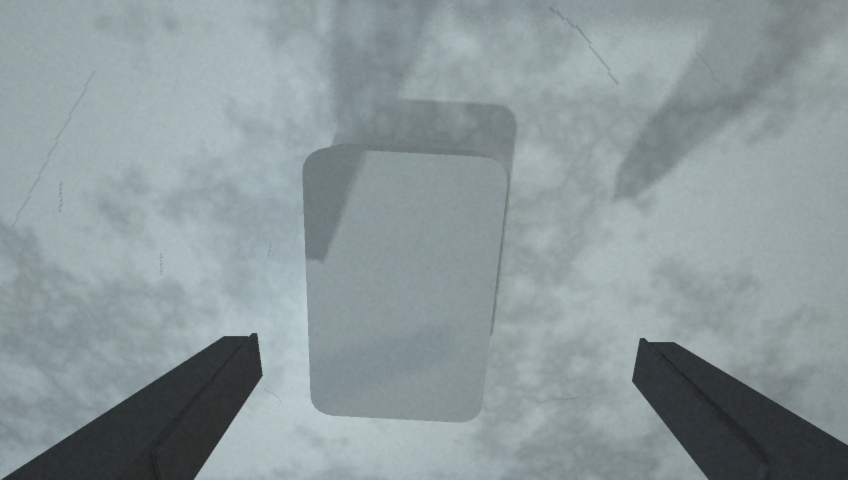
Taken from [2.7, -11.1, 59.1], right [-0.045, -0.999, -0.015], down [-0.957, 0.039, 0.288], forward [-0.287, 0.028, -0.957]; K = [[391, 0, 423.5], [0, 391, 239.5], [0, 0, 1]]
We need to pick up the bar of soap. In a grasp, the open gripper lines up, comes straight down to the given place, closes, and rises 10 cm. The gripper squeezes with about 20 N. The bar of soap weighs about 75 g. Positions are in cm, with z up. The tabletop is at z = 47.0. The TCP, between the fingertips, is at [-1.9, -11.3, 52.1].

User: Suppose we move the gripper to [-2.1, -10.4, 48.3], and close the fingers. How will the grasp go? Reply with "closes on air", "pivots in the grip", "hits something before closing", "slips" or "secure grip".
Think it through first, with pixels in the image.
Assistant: Open fingertips: [283, 289] and [540, 292]
Their height above the table: 1.3 cm
Way in: clear.
The fingers overlap it by 1.0 cm from their tips.
Width at the pads: 5.1 cm
Once gripped, the pads press on it head-on.
Weight: about 75 g
Center of mass: [402, 283], 0.2 cm horizontally from the middle of where it's gripped
The pads can hold that.
Answer: secure grip

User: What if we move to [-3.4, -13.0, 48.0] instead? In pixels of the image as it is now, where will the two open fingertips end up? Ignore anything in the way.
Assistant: [376, 319] and [621, 322]

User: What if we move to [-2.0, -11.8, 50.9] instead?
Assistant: [303, 328] and [633, 332]
